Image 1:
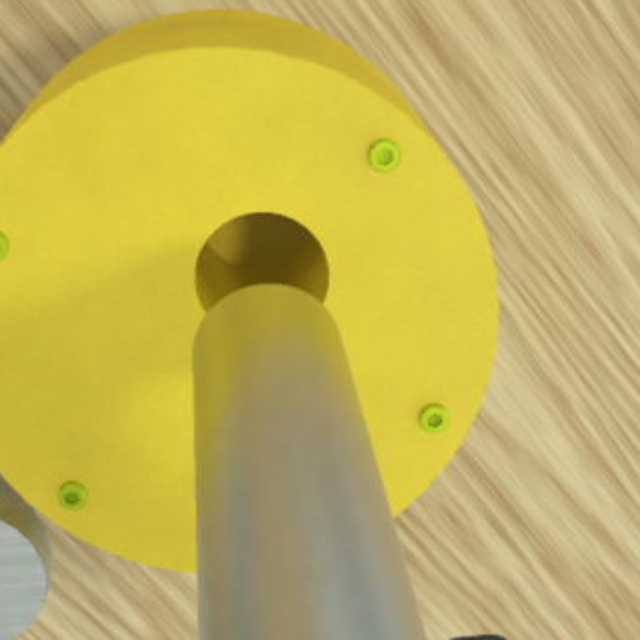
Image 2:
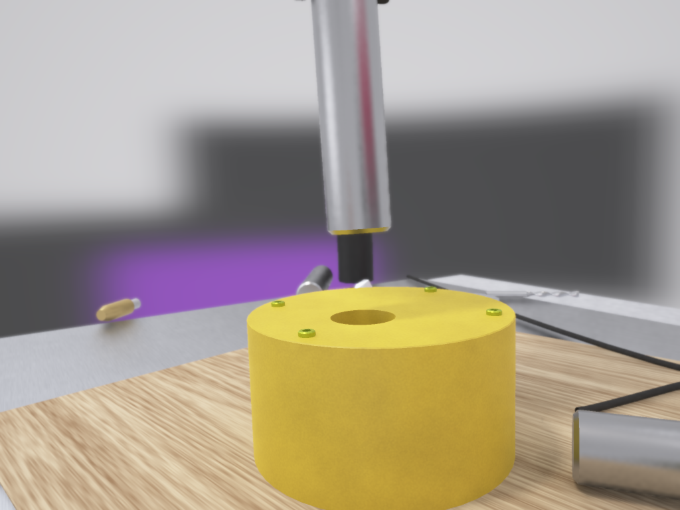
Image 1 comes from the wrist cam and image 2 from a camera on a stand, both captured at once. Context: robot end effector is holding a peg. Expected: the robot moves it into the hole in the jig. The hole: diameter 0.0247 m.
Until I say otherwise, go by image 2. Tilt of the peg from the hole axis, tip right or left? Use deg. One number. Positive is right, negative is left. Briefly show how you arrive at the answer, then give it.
Tip at [359, 232]
50 mm back along its center line: [350, 97]
If it were straight, that would be at [355, 95]
The difference has a component of 5.2 px left
At about 2.73 px/mm, that's 5.2 / 2.73 = 1.9 mm
Its tail end leans asin(1.9 / 50) = 2° that way, so its tip points right
=> 2
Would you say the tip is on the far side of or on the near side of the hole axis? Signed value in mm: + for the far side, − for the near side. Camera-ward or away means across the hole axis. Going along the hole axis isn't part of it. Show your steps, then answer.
Image 2: tip at [359, 232], hole at [362, 316]
Image 1: tip at [267, 351], hole at [261, 277]
Let g be the gap along the axis, d the offset away from image 2's camera, and s the offset to the right in image 2
s ≈ -0.3 mm
In image 2 it looks 31.3 mm out along the axis: 0.97 g + 0.23 d = 31.3
In image 1 it looks 11.7 mm out along the axis: 0.3 g + 0.94 d - 0.17 s = 11.7
Solving: g = 31.7 mm, d = 2.3 mm
=> 2.3
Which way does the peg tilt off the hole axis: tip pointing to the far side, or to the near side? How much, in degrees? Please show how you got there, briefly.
If it were straight, the peg would be seen about 86° from end-on
It's seen about 88° from end-on
Its tail end leans 88 - 86 = 2° to the far side, so its tip points to the near side
=> Near side, 2°
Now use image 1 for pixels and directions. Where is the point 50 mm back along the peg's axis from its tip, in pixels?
[290, 508]
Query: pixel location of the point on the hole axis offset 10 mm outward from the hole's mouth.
[263, 295]
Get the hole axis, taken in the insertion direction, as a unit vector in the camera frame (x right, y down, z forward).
[-0.02, -0.40, 0.92]
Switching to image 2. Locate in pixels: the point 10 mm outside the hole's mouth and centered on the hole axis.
[362, 290]
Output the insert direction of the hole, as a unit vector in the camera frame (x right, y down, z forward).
[0.03, 0.99, 0.11]
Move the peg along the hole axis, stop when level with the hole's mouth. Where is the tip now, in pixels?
[361, 315]
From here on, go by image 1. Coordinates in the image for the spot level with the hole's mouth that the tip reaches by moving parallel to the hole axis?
[262, 289]
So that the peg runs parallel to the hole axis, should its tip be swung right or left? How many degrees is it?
Right, 2°
